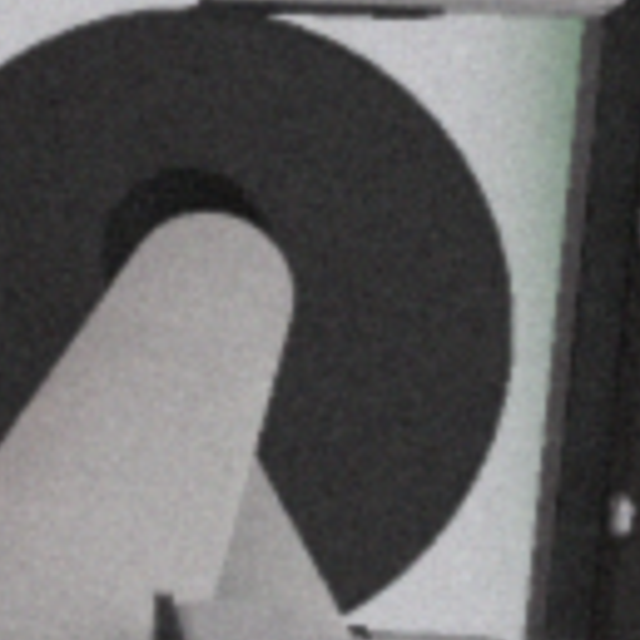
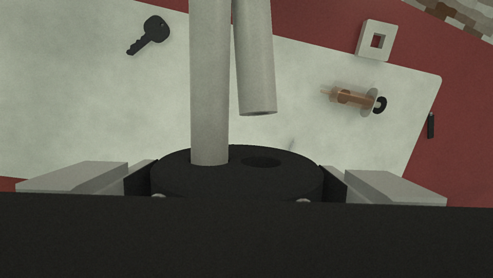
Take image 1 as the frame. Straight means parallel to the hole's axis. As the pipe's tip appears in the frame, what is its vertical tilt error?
Tip tilted up
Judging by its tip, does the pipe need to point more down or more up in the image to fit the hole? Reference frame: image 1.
down
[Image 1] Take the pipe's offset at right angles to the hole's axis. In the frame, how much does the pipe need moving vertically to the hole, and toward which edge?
2.3 mm, toward the top edge
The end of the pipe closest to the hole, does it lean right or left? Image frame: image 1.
It leans right.
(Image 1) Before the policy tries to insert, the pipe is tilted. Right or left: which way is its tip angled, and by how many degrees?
Right, 10 degrees
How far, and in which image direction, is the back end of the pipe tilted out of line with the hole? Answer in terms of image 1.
10° to the left
